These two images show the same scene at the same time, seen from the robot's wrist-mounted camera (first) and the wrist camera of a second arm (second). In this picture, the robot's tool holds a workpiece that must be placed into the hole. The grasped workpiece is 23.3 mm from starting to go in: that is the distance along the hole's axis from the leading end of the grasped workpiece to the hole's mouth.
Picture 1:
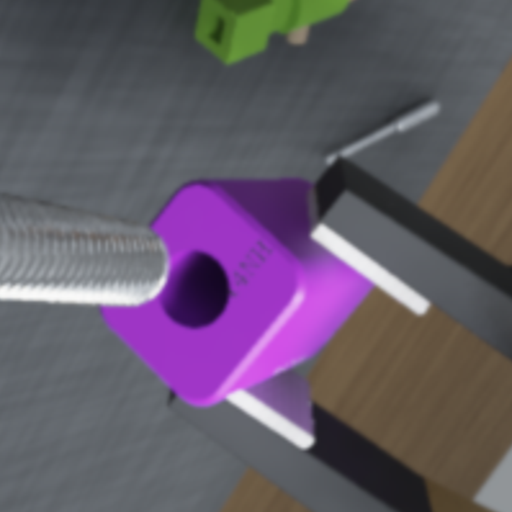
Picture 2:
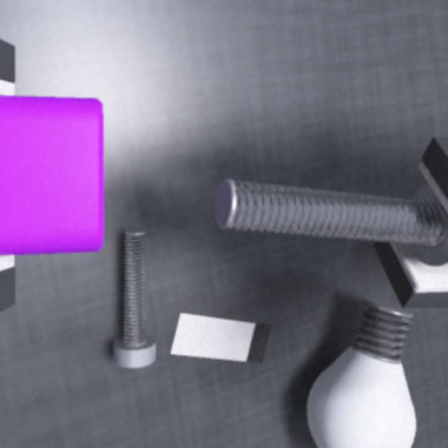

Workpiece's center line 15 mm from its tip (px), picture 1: (65, 254)
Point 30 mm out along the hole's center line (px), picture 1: (80, 315)
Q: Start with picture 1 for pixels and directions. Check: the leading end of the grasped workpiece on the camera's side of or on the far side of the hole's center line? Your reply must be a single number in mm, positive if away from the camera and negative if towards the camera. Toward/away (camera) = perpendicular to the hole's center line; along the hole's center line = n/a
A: -4
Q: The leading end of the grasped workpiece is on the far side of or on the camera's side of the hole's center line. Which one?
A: Camera's side
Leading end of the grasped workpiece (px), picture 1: (131, 264)
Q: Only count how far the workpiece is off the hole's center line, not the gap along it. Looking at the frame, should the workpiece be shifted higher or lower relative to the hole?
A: Lower
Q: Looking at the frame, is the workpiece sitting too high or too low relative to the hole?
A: Too high
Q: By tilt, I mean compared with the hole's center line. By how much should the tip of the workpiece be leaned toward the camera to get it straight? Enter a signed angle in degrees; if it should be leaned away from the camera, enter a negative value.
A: 2°
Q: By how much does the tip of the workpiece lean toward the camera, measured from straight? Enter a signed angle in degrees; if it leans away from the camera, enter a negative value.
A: -2°
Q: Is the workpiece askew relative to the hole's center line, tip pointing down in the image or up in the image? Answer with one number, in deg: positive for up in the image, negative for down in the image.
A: -8
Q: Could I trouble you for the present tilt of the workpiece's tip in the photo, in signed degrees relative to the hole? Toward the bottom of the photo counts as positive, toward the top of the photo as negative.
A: +8°
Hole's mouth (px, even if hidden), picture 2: (100, 174)
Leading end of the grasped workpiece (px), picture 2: (223, 203)
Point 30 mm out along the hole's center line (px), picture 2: (257, 173)
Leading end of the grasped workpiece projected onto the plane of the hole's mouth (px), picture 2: (100, 205)
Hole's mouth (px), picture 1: (193, 289)
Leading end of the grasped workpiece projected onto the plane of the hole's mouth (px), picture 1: (212, 251)
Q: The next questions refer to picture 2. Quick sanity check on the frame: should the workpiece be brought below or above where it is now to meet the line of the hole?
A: Above
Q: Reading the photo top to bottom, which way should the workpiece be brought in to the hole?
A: Toward the top
